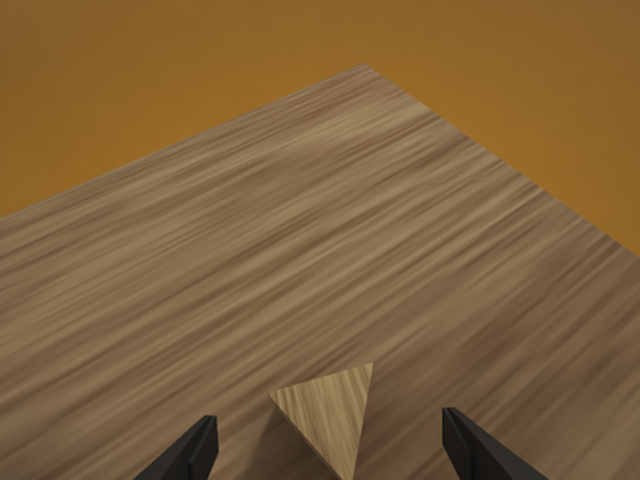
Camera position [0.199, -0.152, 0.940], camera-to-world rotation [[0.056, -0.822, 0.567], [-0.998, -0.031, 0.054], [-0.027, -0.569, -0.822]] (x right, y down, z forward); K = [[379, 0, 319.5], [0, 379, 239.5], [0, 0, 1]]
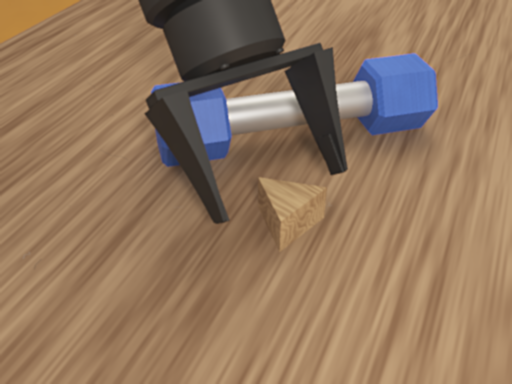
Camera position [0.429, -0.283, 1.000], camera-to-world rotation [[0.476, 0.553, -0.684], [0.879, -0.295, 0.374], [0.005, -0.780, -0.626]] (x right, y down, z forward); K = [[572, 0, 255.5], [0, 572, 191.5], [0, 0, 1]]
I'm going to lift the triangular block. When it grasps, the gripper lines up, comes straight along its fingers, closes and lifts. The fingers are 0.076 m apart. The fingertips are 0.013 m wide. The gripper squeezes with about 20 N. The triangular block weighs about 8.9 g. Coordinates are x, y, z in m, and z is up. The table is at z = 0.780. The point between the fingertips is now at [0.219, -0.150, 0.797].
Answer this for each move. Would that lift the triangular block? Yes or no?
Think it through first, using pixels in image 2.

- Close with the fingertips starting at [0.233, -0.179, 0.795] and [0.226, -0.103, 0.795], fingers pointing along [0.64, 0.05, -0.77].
Open fingertips: [249, 229] and [359, 181]
Their height above the table: 0.015 m
Way in: clear.
The fingers overlap it by 0.015 m from their tips.
Width at the pads: 0.035 m
Once gripped, the pads press on it about 5° from head-on.
Weight: about 8.9 g
Center of mass: [287, 210]
The pads can hold that.
Answer: Yes
